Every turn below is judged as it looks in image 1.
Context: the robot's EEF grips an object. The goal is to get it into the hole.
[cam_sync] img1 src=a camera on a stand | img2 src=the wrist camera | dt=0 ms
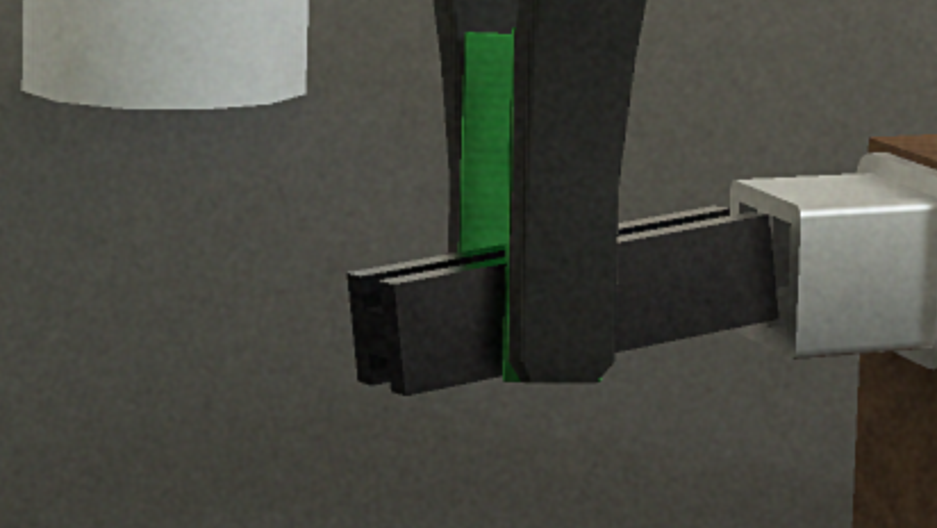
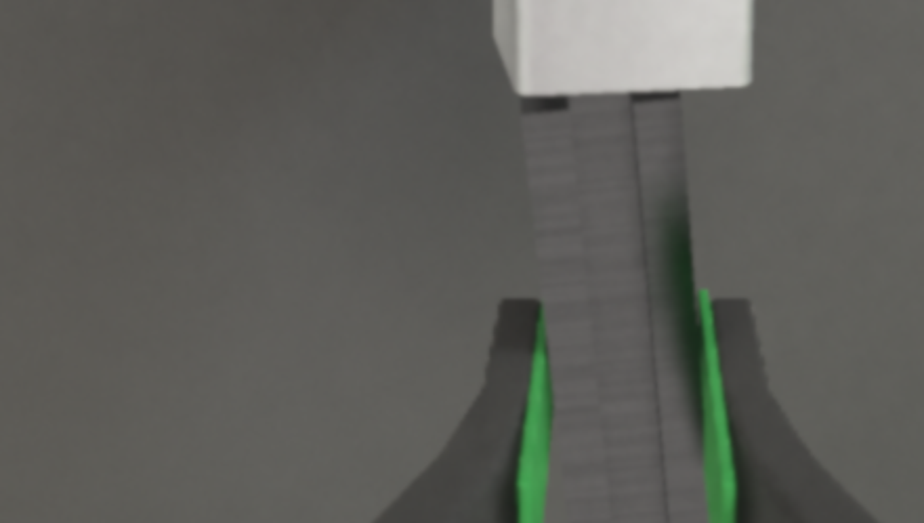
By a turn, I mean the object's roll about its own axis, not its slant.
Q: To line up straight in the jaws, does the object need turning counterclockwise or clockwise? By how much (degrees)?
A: counterclockwise, 4°
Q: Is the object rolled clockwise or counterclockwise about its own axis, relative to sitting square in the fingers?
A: clockwise
